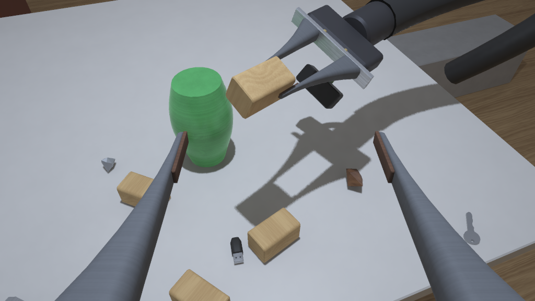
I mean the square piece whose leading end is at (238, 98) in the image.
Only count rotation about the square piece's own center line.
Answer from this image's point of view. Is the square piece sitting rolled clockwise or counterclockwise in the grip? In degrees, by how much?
5° clockwise
